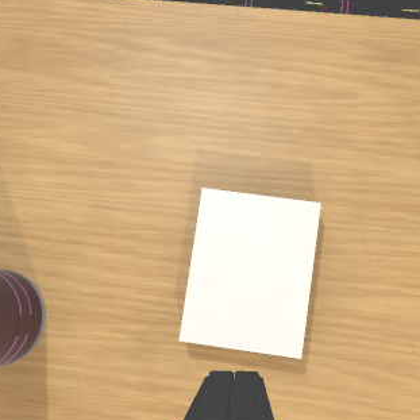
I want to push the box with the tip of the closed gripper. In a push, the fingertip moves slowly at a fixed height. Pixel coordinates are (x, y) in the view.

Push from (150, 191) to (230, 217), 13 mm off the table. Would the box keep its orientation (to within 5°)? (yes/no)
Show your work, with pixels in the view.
In the view, it goes mostly right.
The center of mass is at (251, 272).
The push's line passes above the center of mass.
Pushing right, above the center of mass, turns it clockwise.
Answer: no
